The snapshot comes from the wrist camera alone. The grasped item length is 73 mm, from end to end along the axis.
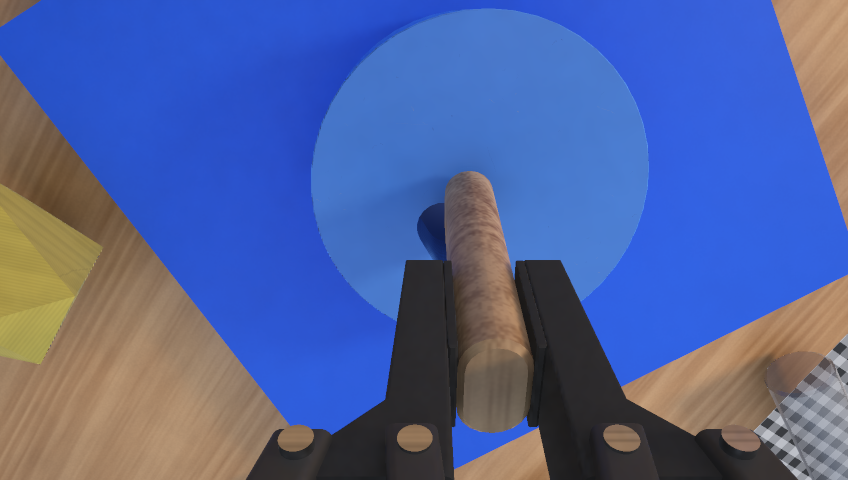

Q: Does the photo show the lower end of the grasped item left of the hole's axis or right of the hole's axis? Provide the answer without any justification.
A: Right
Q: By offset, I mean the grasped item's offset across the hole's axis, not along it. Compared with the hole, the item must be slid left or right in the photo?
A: Left
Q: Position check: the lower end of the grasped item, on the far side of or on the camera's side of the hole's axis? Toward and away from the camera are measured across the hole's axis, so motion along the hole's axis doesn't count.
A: Camera's side
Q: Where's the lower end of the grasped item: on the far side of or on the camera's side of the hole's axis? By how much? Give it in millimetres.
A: 8.1 mm to the camera's side
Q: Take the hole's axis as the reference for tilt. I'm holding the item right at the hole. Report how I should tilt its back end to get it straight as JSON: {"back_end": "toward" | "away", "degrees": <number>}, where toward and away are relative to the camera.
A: {"back_end": "toward", "degrees": 7}
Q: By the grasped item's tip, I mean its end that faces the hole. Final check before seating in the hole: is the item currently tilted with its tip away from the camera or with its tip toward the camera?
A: It is tilted with its tip 7° toward the camera.
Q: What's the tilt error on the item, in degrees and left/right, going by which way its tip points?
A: 6° right
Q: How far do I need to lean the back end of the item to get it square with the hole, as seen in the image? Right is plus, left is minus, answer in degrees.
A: 6°
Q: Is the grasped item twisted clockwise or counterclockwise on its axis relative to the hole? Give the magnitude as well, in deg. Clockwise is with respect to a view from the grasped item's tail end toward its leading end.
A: 29° clockwise
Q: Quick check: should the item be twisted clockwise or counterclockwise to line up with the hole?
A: counterclockwise
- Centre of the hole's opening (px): (449, 239)
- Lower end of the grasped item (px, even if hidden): (468, 205)
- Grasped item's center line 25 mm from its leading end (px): (474, 250)
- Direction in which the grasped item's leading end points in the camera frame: [0.00, -0.48, 0.88]
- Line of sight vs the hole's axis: 21°
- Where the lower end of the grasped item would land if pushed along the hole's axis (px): (467, 203)
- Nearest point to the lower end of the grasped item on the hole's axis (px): (449, 241)
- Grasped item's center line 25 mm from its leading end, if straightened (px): (481, 236)
